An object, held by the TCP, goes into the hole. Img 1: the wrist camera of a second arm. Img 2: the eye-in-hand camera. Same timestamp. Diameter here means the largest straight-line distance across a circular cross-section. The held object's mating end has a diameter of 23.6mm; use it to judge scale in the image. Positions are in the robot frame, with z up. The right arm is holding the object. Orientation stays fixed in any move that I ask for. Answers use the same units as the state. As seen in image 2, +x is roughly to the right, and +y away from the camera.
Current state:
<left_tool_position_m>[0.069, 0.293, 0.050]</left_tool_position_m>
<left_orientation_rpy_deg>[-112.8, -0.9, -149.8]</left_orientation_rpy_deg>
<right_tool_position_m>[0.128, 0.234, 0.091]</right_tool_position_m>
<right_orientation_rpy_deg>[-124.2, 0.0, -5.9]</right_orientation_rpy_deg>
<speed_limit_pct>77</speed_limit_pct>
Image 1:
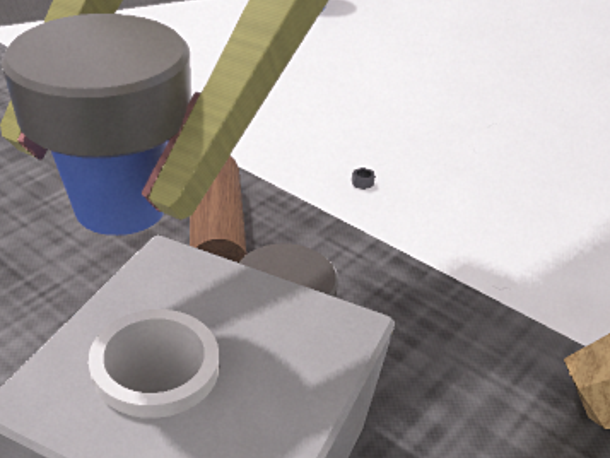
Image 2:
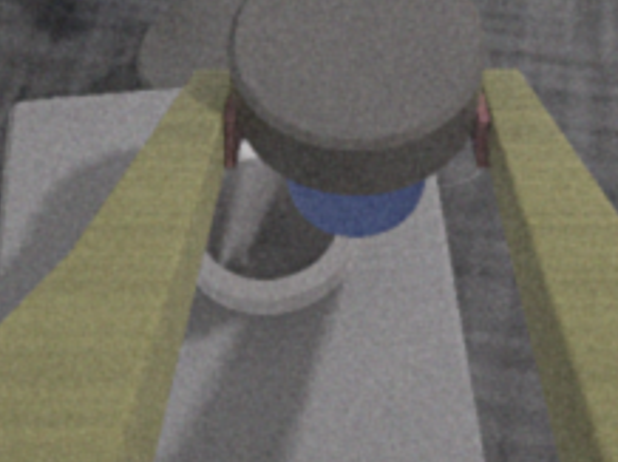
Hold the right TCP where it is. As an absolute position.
[0.128, 0.234, 0.091]
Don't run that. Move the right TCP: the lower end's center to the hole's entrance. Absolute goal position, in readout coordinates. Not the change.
[0.114, 0.246, 0.063]
